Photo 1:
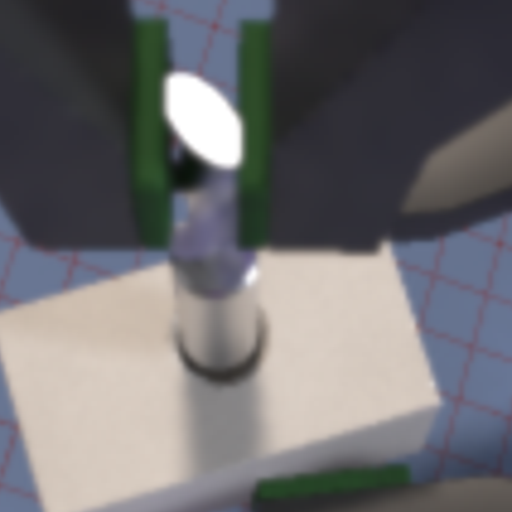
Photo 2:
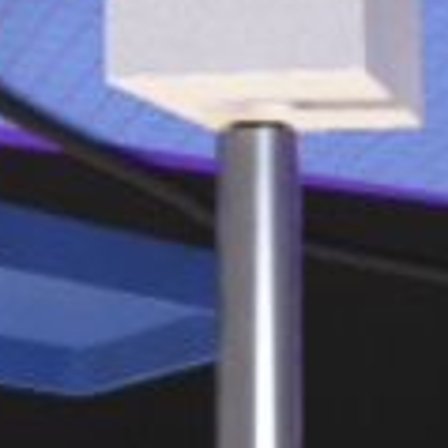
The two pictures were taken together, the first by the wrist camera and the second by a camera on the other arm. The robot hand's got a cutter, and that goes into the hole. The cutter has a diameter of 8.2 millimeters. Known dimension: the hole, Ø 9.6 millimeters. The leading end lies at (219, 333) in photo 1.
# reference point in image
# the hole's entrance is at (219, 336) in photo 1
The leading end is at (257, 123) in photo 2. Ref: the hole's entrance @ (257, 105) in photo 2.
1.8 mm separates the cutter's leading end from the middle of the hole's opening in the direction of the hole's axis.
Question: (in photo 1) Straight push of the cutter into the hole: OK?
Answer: Yes. It's lined up and straight, so guide it straight in.
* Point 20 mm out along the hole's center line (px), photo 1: (216, 293)
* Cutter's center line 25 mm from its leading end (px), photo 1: (215, 276)
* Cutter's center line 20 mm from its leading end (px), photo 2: (258, 329)
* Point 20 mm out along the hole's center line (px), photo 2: (257, 310)
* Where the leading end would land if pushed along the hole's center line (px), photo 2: (257, 105)
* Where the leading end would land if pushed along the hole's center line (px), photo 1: (219, 336)
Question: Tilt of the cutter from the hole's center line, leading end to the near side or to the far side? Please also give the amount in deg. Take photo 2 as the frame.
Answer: 0°
